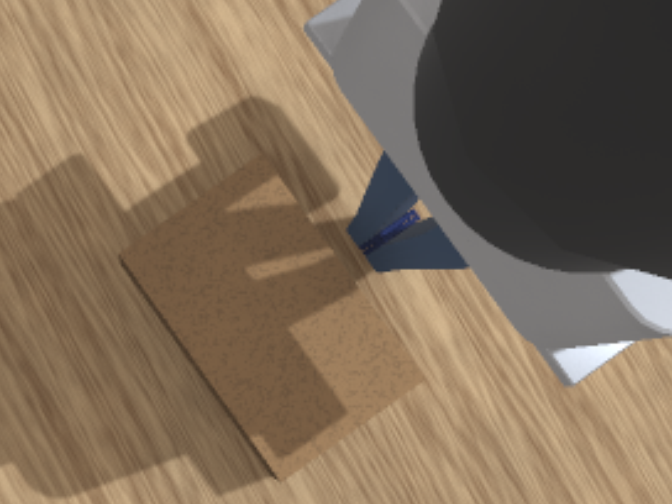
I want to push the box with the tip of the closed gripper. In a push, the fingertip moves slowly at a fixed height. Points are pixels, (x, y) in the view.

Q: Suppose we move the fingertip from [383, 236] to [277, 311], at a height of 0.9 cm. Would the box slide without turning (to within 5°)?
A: Yes
